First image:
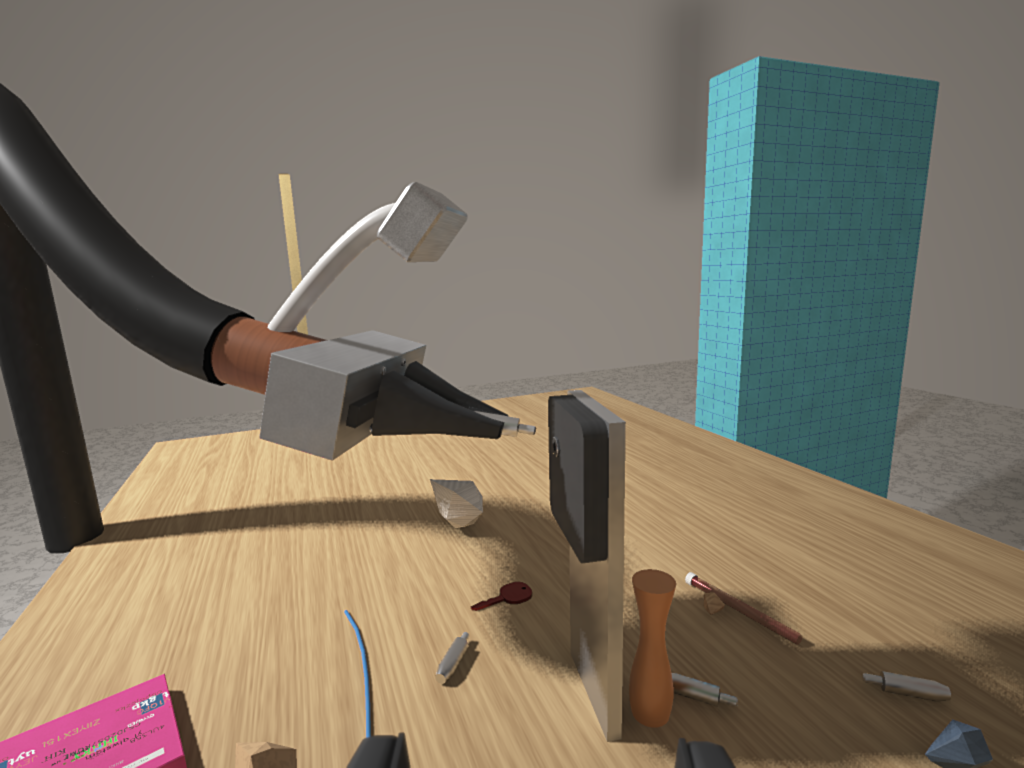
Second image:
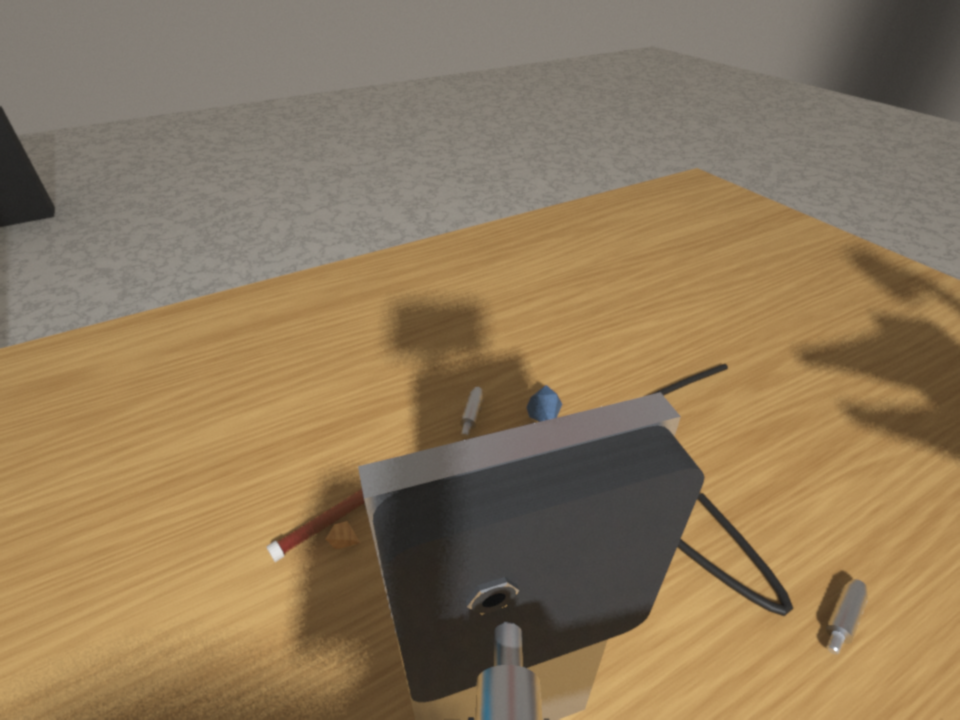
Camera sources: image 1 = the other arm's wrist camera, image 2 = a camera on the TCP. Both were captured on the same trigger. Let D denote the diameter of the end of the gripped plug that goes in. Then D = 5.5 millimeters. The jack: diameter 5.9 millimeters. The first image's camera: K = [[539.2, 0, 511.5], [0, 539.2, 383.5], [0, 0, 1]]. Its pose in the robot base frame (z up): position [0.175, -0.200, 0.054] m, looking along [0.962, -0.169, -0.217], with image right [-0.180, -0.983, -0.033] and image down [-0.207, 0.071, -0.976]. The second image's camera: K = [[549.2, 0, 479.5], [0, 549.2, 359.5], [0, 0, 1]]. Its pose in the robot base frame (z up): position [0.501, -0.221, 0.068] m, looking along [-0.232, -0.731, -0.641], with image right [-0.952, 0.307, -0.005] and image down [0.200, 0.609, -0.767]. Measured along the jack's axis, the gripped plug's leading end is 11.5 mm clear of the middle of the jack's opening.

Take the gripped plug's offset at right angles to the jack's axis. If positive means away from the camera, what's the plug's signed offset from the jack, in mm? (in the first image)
-2.5 mm

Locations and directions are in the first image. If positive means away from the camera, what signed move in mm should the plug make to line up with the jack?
+2.5 mm

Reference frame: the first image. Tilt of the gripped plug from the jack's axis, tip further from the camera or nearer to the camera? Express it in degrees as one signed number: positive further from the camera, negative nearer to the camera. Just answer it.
-16

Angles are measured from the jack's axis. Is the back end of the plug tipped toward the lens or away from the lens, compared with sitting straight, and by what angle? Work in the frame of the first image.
Away from the lens, 16°
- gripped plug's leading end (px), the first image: (535, 430)
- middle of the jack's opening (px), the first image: (554, 446)
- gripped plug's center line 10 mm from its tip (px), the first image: (519, 428)
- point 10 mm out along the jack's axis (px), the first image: (538, 448)
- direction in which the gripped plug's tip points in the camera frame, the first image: [0.98, 0.16, -0.13]
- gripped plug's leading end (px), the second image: (507, 628)
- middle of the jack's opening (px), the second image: (493, 600)
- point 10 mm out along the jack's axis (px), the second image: (508, 642)
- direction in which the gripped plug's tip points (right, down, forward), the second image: [0.03, -0.51, 0.86]
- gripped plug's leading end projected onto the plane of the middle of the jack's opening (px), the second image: (489, 577)
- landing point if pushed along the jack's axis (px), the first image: (554, 429)
